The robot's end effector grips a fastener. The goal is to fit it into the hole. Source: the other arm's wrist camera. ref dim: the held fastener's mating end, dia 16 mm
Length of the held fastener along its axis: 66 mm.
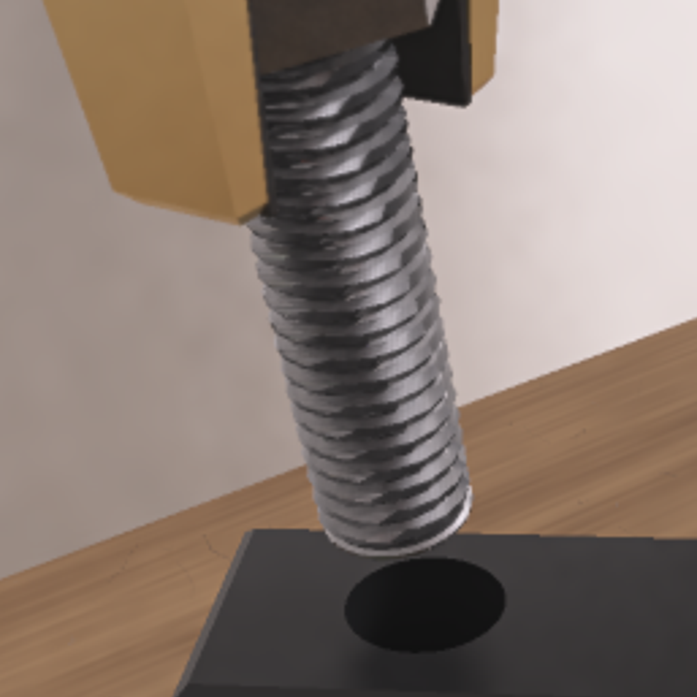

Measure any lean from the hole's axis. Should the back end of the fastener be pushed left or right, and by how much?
Right, 5°

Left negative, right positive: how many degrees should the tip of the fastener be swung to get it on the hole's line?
-5°

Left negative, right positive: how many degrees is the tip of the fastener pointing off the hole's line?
5°

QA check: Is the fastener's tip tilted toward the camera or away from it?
The tip is tilted 6° away from the camera.

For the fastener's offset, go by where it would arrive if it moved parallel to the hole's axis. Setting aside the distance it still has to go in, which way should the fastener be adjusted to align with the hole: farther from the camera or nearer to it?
Nearer

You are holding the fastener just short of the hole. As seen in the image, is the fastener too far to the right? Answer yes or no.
No

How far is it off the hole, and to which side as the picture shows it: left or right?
1.9 mm to the left

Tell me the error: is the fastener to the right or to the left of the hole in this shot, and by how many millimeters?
To the left, 1.9 millimeters
